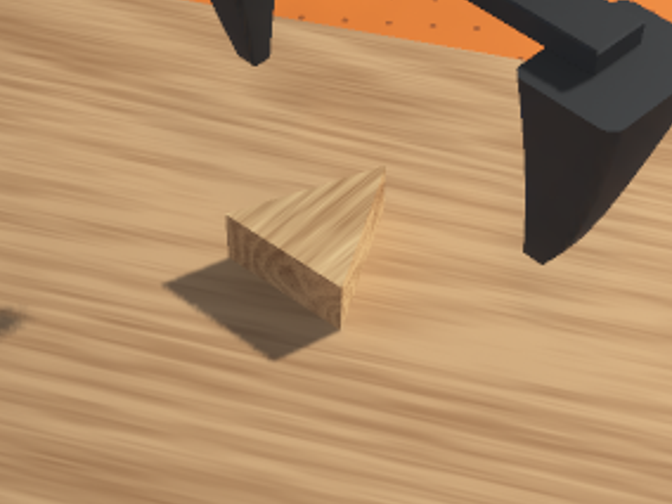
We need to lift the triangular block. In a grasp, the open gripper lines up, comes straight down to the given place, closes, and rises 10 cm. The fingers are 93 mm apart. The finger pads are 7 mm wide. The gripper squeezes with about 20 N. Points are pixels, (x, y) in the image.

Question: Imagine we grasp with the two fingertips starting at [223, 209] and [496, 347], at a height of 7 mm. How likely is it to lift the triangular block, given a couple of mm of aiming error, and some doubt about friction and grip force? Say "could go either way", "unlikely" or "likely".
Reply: could go either way
